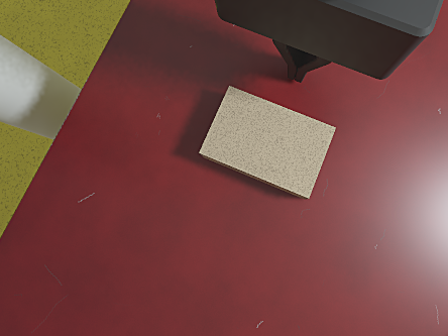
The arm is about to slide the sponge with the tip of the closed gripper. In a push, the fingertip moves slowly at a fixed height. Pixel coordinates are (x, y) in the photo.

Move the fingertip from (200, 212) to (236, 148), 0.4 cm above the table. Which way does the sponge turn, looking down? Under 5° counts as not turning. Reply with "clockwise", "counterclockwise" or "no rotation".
clockwise
